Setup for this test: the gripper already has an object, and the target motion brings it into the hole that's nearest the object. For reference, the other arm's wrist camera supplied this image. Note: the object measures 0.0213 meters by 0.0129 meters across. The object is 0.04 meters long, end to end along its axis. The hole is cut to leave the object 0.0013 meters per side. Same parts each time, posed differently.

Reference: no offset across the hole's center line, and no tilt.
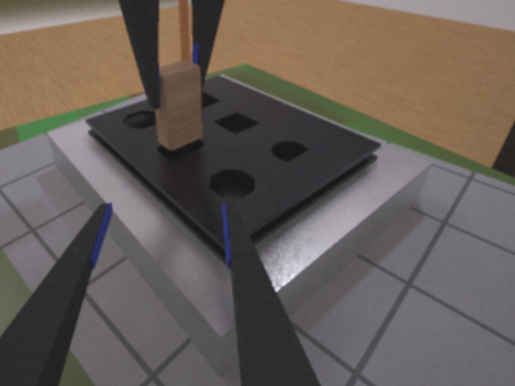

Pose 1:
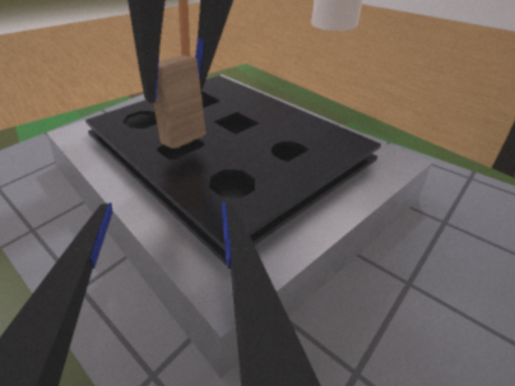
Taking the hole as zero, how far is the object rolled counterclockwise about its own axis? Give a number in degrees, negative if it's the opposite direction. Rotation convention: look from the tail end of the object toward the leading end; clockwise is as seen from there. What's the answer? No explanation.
1
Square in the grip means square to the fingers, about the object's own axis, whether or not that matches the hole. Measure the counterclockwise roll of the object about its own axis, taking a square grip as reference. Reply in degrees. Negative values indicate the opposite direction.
0
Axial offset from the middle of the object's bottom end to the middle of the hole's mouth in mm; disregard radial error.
9 mm

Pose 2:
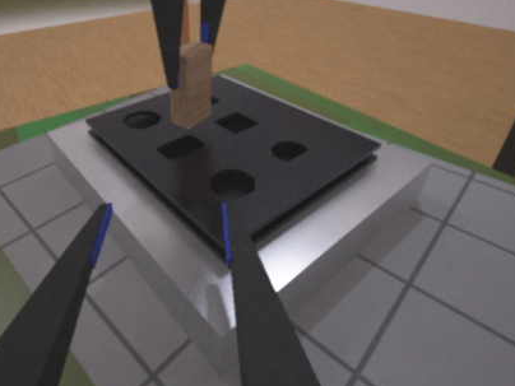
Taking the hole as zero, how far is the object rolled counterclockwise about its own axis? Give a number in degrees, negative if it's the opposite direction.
15
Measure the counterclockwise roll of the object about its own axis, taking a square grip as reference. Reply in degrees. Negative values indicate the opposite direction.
0
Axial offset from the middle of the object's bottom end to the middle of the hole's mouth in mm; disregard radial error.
10 mm

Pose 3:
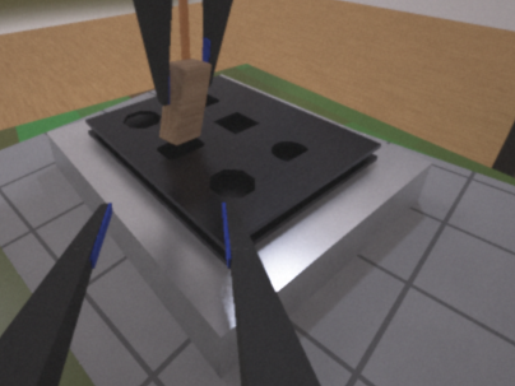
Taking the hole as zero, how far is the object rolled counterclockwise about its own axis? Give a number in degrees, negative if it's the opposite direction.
14
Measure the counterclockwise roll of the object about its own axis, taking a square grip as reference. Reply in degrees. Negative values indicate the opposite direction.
8
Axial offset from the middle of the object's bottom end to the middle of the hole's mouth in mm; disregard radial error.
5 mm

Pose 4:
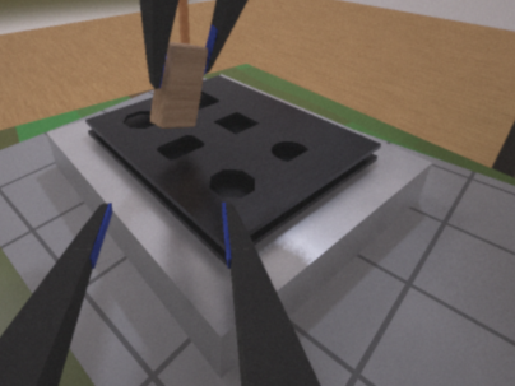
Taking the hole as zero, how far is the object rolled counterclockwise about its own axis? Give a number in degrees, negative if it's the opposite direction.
-1
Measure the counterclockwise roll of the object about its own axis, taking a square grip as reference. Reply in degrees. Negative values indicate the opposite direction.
1
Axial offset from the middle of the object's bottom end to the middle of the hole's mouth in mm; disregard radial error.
15 mm

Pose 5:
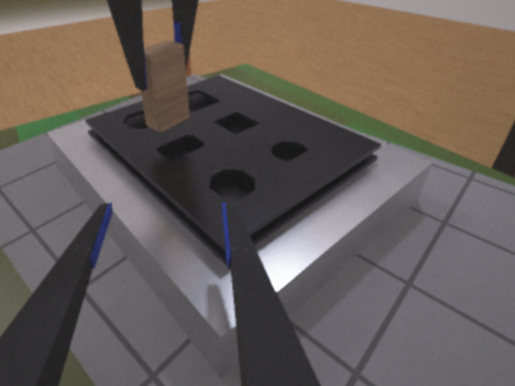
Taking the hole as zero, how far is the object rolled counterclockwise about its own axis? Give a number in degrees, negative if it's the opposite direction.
7
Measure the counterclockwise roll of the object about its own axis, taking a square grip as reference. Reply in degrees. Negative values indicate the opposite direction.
-1
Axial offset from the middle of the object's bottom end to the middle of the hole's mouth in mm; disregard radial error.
12 mm

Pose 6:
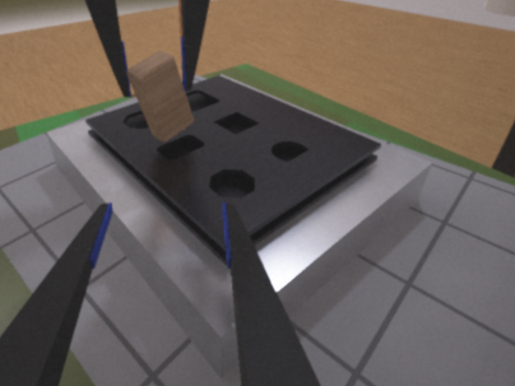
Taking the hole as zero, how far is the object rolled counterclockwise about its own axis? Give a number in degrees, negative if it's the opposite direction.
0
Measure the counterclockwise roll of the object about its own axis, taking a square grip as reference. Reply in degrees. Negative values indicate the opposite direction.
28
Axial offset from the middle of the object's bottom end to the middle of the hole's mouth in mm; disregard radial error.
9 mm
